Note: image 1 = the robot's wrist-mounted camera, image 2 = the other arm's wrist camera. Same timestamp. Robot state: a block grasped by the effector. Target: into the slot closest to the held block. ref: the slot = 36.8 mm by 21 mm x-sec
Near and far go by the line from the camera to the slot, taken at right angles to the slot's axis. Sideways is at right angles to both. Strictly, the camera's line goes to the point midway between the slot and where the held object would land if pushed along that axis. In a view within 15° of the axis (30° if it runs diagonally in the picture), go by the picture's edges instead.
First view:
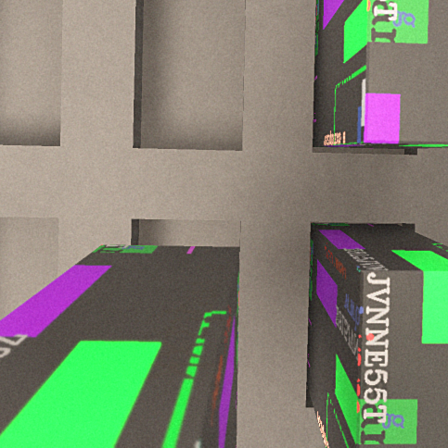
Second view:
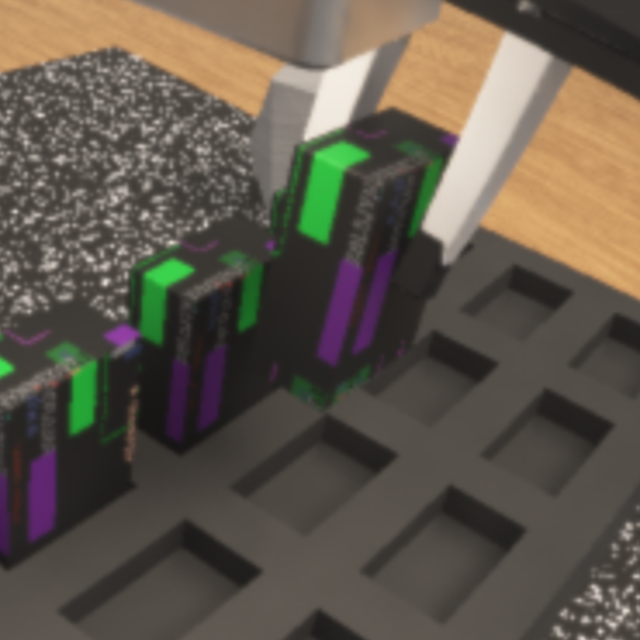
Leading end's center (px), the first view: (170, 368)
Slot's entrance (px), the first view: (184, 314)
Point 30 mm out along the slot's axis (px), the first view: (163, 376)
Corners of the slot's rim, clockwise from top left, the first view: (131, 218), (240, 220), (236, 408), (127, 408)
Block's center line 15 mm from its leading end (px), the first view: (147, 428)
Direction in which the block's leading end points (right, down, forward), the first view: [-0.01, -0.07, 1.00]
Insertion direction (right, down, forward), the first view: [-0.06, -0.02, 1.00]
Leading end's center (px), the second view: (332, 357)
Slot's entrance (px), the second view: (317, 471)
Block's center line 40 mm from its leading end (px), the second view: (378, 182)
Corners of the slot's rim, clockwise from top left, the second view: (227, 487), (326, 412), (400, 455), (305, 537)
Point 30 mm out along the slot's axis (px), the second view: (340, 361)
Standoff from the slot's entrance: 31 mm
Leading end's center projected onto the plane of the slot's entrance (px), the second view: (309, 472)
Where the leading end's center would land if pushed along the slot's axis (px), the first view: (189, 305)
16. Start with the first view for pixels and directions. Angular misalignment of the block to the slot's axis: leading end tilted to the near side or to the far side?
Near side
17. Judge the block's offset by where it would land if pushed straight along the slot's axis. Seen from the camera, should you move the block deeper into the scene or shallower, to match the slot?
Deeper
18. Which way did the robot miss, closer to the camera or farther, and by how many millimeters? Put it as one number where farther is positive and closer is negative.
-2 mm
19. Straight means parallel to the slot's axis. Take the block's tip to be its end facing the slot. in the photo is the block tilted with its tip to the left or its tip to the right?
right
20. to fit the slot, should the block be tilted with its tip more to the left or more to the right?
left
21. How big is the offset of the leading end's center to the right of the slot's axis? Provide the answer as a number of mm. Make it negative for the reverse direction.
1
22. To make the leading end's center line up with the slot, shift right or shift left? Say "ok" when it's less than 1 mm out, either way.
ok
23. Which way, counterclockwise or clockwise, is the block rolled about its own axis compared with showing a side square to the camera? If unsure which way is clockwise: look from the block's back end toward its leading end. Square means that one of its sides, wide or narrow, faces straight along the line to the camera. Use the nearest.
Counterclockwise
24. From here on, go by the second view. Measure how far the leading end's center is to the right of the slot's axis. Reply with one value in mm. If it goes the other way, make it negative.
-2
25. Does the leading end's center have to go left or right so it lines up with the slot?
Right
